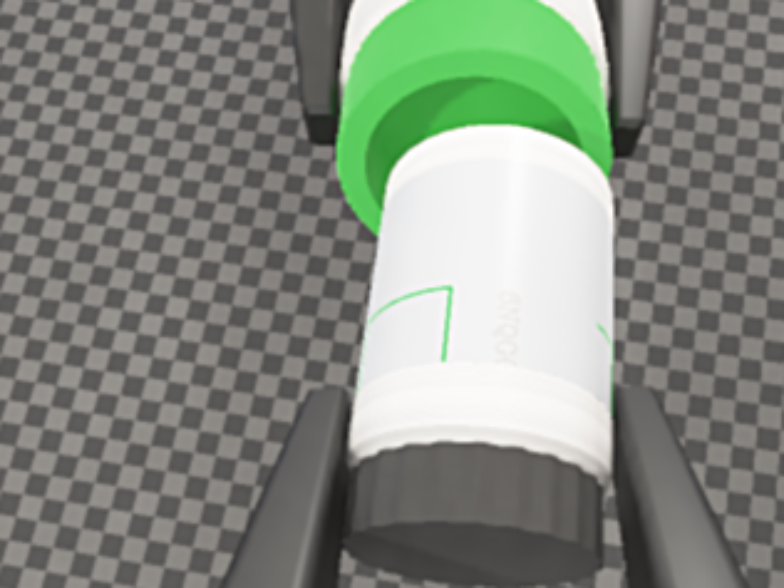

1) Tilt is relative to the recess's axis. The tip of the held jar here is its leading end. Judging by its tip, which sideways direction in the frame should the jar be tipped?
Left

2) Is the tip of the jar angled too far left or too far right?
Too far right

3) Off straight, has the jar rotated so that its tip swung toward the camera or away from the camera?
Toward the camera

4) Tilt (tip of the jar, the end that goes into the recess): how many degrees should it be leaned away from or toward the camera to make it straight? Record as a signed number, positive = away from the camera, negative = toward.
9°

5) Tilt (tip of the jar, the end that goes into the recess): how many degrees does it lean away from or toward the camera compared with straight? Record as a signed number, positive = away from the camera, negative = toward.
-9°

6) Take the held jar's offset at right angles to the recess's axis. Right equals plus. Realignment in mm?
-5.0 mm

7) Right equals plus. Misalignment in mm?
5.0 mm

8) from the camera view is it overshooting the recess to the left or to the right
to the right

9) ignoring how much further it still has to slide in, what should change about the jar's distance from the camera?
make it farther
